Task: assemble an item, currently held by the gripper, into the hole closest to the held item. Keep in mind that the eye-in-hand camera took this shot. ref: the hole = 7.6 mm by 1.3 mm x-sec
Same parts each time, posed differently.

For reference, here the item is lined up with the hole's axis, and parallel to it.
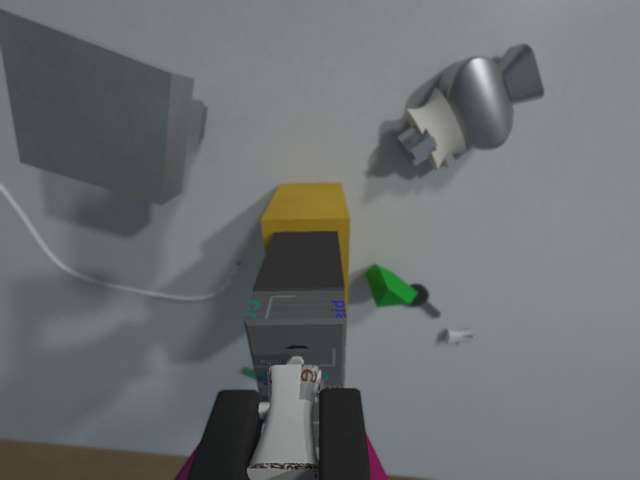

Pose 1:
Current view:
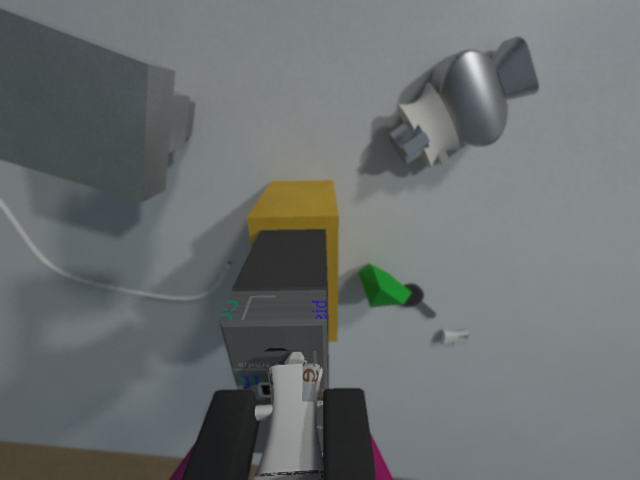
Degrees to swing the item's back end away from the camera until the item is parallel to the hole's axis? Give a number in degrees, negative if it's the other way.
-8
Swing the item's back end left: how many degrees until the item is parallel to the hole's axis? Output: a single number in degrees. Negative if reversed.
+4
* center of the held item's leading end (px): (296, 352)
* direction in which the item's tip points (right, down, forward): [-0.05, -0.58, 0.81]

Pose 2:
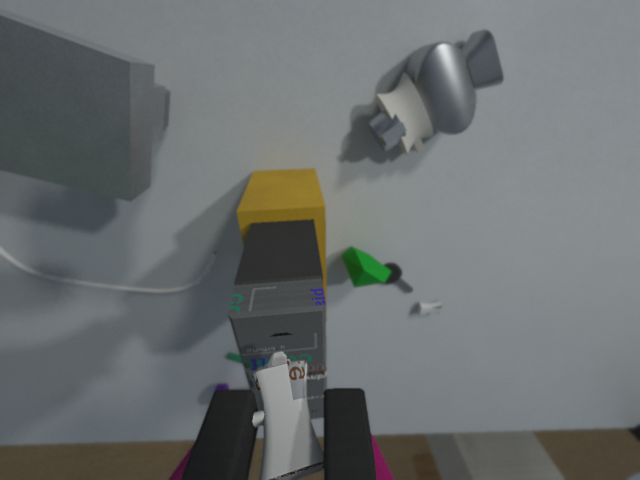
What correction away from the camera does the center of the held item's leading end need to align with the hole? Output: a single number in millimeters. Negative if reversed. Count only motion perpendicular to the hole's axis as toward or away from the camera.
+3.9
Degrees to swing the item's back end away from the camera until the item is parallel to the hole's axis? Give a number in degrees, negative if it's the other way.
-6
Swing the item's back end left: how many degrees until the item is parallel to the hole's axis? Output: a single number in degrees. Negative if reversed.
+10
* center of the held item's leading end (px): (277, 352)
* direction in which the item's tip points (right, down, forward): [-0.26, -0.60, 0.76]

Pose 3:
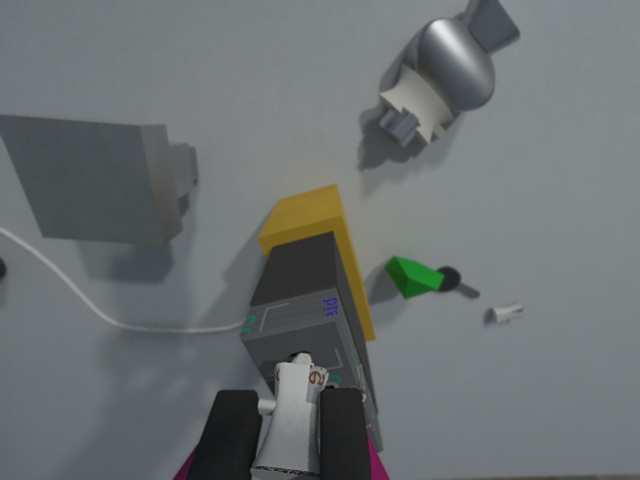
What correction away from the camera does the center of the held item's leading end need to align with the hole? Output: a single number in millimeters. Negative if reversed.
+2.0
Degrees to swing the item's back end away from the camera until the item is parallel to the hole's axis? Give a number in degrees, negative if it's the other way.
-8
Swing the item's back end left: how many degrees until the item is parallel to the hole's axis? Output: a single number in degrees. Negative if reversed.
-3
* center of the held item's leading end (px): (304, 353)
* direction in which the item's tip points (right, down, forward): [0.07, -0.53, 0.84]

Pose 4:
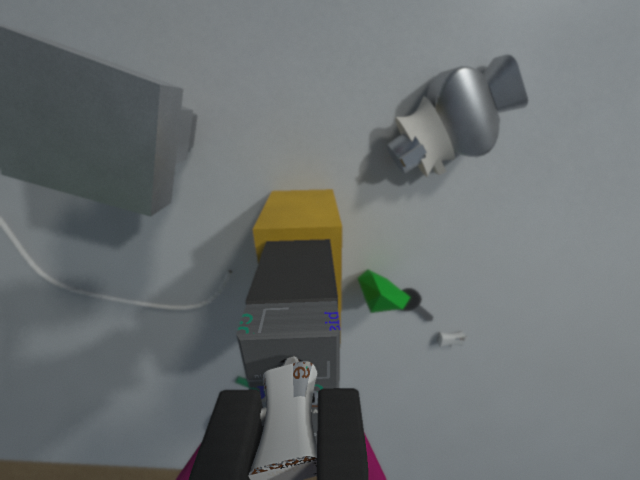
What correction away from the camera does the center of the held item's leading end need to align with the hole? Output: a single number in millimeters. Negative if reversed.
+2.5
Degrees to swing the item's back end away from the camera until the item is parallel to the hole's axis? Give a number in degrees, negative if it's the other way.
+1
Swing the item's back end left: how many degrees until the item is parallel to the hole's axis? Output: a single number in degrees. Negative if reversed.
+2
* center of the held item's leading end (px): (290, 357)
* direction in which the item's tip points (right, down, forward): [-0.08, -0.42, 0.90]

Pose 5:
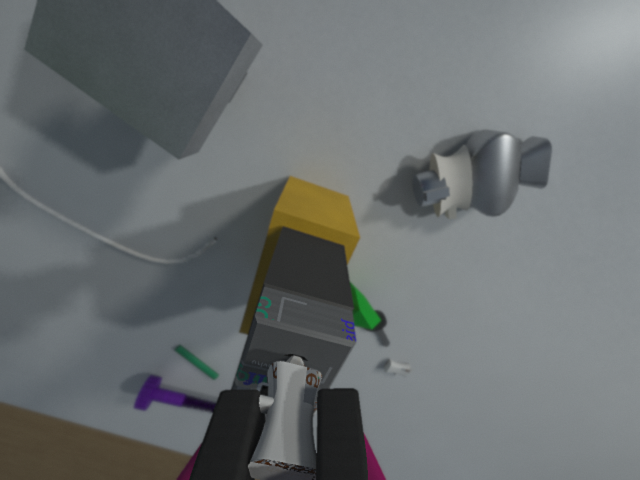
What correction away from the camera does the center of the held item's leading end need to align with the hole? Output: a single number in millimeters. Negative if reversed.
+0.1
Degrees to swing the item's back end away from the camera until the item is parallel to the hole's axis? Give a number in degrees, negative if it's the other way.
0
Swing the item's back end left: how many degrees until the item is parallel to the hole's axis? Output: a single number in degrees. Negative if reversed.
0
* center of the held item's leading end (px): (296, 356)
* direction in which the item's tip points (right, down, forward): [0.01, -0.45, 0.89]

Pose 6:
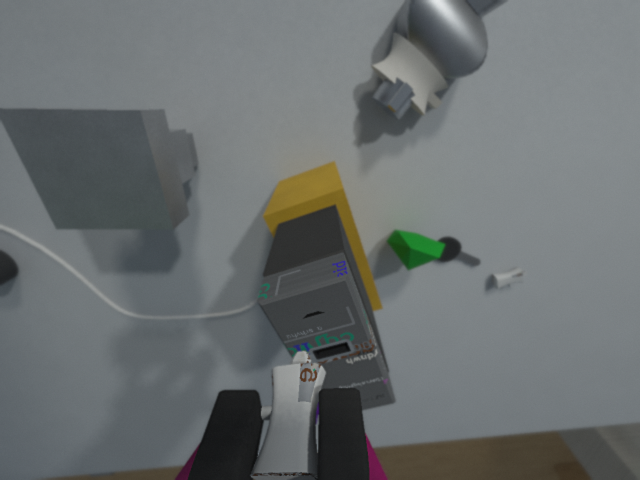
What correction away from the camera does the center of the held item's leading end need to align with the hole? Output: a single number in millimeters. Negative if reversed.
-3.3
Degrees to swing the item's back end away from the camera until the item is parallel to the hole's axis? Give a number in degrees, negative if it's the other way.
-9
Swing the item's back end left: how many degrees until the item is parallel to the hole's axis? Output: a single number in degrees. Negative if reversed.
-3
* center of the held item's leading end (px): (300, 351)
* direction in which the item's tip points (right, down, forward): [0.05, -0.60, 0.80]

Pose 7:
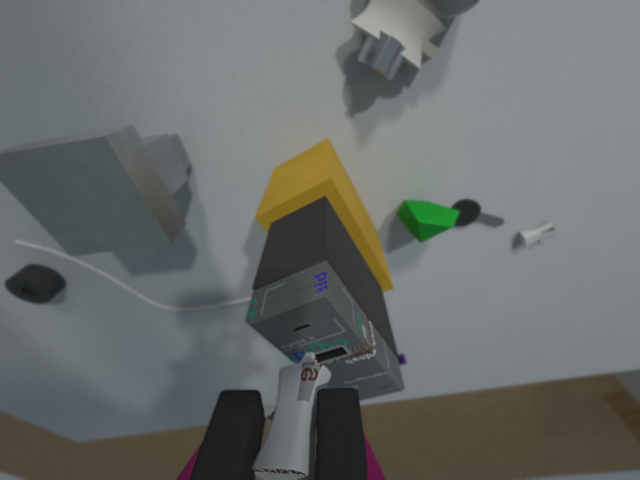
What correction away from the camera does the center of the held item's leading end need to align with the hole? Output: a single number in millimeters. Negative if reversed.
+1.5
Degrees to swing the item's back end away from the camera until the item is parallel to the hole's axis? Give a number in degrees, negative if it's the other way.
0
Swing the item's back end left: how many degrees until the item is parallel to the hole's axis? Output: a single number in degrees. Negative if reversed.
-9
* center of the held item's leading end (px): (308, 353)
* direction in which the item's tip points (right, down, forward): [0.16, -0.57, 0.81]
